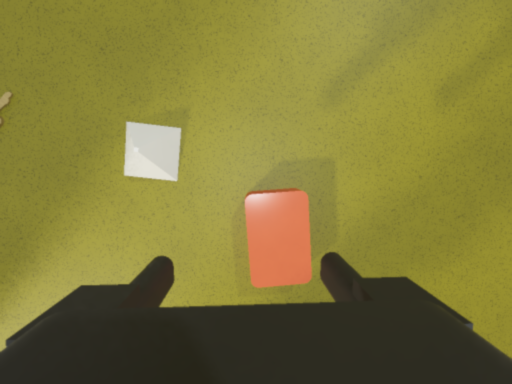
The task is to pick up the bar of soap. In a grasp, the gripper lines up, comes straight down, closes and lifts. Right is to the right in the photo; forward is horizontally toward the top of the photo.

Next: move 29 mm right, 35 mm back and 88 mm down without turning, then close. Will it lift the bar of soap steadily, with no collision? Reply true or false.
true
